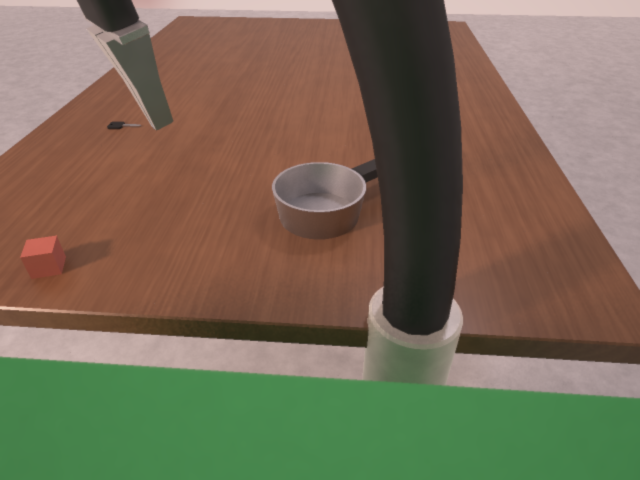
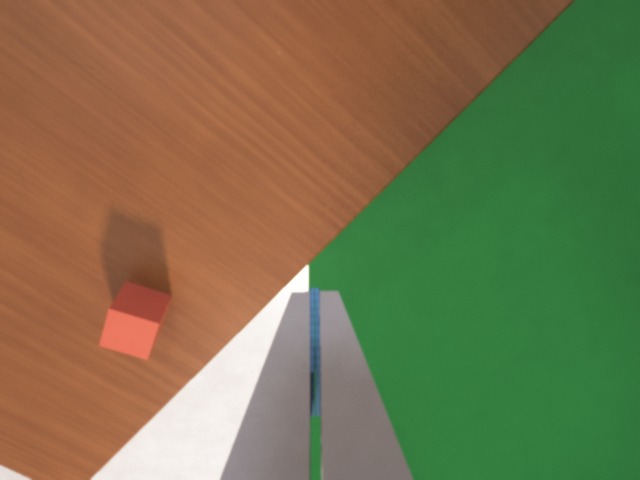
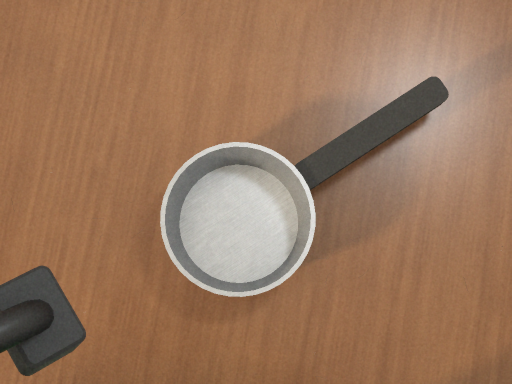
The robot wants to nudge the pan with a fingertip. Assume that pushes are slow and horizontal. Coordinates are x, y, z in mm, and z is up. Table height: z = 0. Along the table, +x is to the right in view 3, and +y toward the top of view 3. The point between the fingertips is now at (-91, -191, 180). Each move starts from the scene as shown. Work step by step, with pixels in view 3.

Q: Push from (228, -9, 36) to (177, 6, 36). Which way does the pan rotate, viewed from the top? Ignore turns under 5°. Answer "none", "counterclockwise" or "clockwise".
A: Center of mass: (251, 213)
Path: (462, 123) to (396, 104)
Looking along the push, its line passes 112 mm right of the center of mass.
Pushing on the right turns it counterclockwise.
Answer: counterclockwise

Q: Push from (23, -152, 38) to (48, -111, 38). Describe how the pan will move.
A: Center of mass: (251, 213)
Path: (195, 309) to (229, 255)
Looking along the push, its line passes 4 mm right of the center of mass.
That leaves almost no lever to turn it.
Answer: It slides along with almost no turn.
